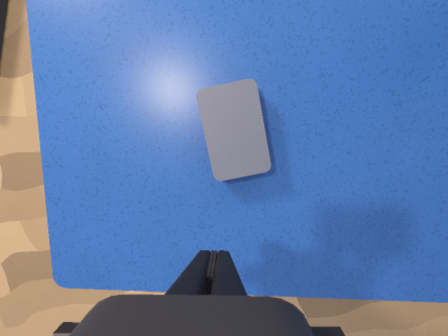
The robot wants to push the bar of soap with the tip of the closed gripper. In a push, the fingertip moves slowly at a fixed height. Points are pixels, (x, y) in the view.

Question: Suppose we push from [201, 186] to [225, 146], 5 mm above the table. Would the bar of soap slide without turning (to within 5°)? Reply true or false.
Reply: false
